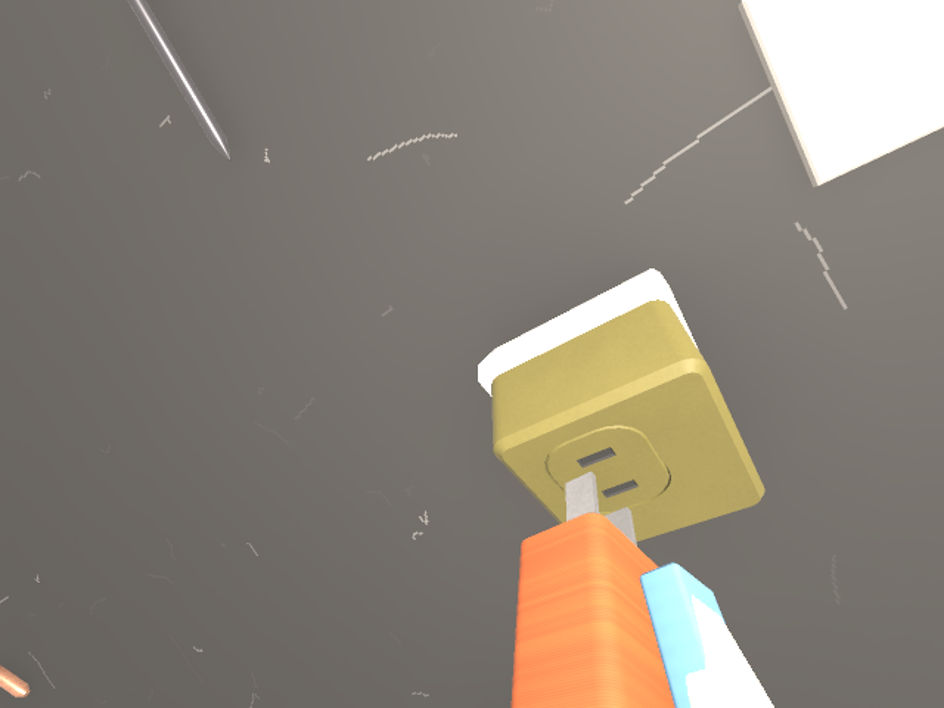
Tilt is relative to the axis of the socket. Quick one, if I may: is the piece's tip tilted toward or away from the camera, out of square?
Away

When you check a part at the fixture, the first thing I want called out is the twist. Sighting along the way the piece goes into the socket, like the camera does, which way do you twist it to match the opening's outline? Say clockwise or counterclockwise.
clockwise

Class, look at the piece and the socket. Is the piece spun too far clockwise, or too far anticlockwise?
anticlockwise

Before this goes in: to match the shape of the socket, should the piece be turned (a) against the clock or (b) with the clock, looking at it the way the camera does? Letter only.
b

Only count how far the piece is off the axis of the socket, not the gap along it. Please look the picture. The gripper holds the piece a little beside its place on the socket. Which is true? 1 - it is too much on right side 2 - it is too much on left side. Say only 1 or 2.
2

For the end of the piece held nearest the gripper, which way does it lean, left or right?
left

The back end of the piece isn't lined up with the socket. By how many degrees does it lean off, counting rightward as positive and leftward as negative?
-6°
